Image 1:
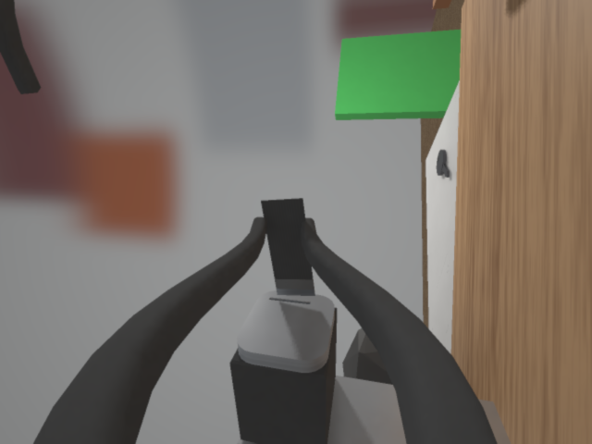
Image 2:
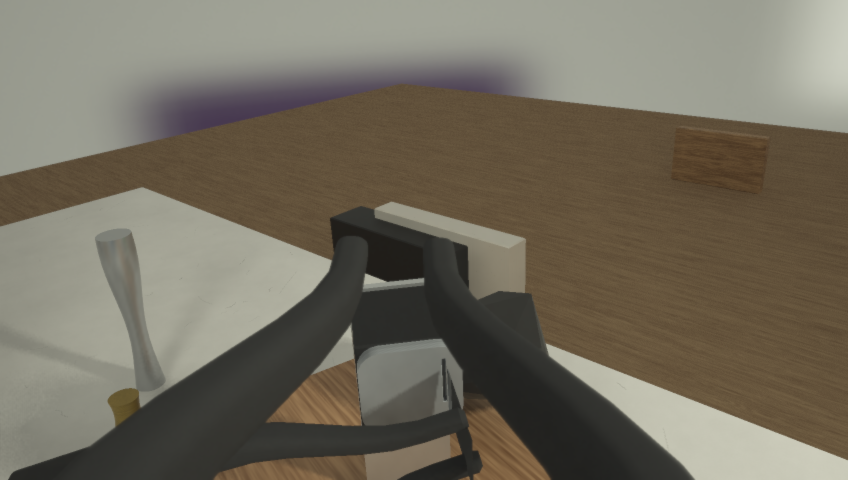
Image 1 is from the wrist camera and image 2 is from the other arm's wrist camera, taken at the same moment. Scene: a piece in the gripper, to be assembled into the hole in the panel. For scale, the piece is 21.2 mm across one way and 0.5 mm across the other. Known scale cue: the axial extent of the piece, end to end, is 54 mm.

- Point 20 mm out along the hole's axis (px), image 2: (452, 408)
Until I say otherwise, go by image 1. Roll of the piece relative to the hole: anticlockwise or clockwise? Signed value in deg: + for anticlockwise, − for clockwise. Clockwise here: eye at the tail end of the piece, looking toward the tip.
-1
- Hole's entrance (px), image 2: (444, 380)
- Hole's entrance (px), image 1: (289, 300)
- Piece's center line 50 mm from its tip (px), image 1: (282, 207)
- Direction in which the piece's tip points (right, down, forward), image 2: [-0.13, -0.29, 0.95]
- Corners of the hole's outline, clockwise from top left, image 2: (441, 359), (445, 358), (447, 401), (443, 401)
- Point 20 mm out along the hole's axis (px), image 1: (288, 268)
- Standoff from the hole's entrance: 3.1 mm
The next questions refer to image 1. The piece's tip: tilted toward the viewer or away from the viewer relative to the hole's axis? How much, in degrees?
Toward, 1°
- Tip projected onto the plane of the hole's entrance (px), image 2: (447, 386)
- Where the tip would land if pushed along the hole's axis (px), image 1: (296, 300)
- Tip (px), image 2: (448, 390)
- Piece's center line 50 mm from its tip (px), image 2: (470, 458)
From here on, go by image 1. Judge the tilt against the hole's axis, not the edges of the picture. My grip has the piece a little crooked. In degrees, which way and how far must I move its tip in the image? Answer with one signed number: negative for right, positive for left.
6°
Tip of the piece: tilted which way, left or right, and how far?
6° to the right
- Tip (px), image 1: (296, 295)
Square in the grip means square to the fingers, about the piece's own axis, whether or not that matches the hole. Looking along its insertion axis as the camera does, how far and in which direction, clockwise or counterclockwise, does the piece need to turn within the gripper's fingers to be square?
It needs to turn 15° counterclockwise in the fingers.
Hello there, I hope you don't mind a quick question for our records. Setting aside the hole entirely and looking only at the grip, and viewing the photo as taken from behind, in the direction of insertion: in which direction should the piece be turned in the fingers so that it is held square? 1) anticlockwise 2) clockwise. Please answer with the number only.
1
